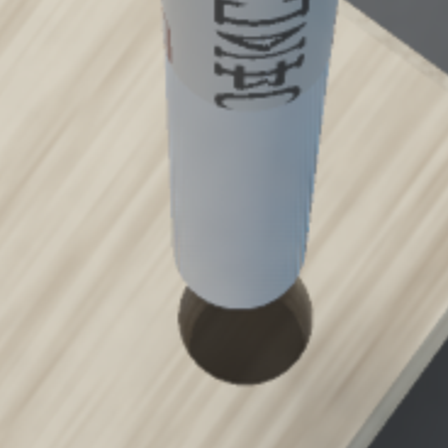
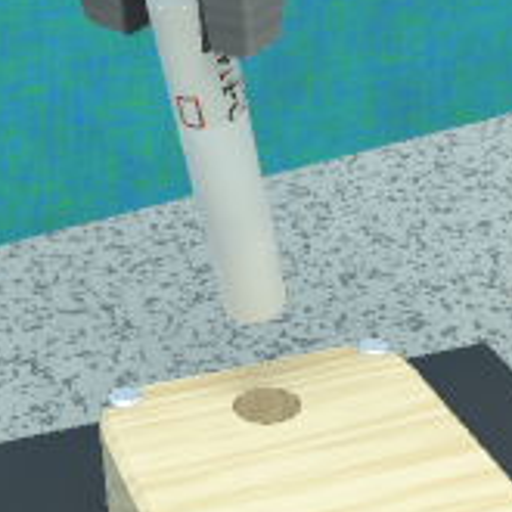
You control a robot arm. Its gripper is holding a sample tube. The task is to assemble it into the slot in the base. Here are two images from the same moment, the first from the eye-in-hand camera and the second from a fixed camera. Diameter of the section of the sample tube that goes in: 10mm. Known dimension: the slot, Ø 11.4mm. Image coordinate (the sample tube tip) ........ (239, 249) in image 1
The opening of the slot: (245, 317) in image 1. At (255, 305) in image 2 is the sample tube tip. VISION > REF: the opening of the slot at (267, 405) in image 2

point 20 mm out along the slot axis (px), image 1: (244, 293)
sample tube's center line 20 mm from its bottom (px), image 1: (243, 141)
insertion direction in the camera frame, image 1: [0.00, 0.05, 1.00]
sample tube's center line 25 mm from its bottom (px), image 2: (225, 173)
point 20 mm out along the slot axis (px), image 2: (265, 299)
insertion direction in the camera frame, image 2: [-0.02, 0.85, 0.53]
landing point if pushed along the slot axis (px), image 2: (258, 415)
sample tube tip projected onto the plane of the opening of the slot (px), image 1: (240, 279)
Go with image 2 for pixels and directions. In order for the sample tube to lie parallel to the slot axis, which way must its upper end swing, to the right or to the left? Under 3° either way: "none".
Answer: right
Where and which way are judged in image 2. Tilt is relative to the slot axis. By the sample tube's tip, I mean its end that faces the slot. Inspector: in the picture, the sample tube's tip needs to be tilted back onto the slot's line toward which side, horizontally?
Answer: Left
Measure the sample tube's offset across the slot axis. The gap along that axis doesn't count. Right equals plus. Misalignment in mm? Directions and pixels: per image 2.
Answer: -1.5 mm
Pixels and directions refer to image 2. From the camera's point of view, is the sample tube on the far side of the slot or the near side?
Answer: The near side
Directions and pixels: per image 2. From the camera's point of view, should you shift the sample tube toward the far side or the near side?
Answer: The far side
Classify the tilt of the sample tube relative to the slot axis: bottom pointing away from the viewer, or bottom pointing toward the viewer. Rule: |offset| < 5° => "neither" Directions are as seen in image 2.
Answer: away
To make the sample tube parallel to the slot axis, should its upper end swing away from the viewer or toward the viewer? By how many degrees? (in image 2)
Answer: 11° away
